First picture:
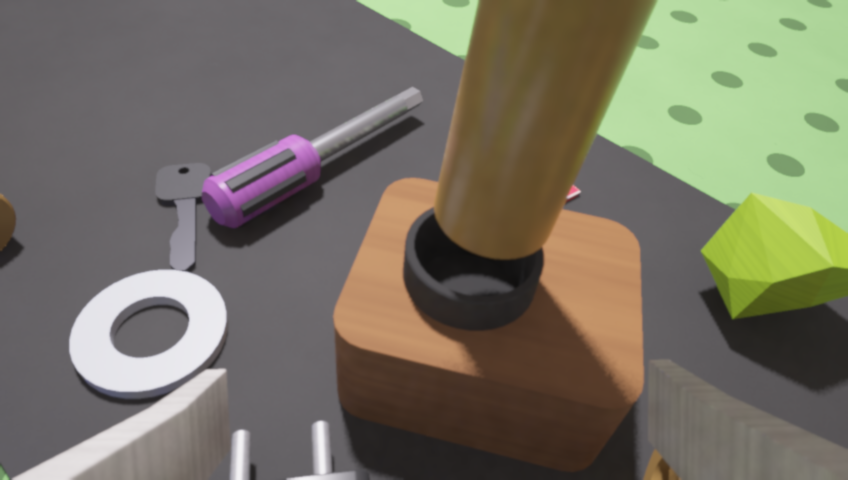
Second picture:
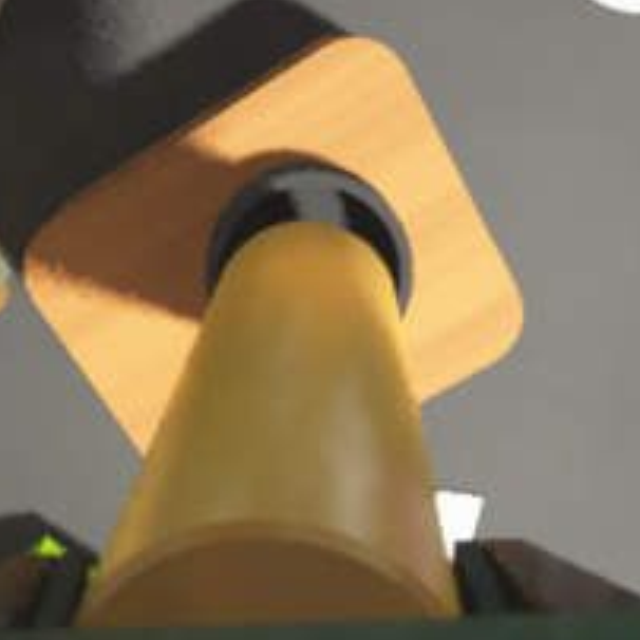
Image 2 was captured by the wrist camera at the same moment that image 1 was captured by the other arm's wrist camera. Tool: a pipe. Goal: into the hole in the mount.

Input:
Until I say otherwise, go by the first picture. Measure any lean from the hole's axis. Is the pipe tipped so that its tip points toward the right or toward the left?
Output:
Its tip points toward the left.

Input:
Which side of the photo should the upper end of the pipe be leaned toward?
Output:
The left.

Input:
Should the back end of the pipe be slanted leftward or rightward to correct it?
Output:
It should be slanted leftward.

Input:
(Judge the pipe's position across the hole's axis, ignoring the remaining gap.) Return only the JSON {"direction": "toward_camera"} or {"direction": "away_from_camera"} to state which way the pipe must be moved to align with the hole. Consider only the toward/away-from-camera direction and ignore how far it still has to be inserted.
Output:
{"direction": "toward_camera"}

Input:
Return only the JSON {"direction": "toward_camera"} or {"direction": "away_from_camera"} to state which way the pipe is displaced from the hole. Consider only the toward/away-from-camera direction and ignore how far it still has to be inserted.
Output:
{"direction": "away_from_camera"}

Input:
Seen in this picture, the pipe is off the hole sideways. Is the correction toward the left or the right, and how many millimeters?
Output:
Toward the left, 2.4 mm

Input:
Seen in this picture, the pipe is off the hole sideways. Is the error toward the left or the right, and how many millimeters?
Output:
Toward the right, 2.4 mm

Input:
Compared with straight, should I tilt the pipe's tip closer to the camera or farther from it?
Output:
Closer to the camera.
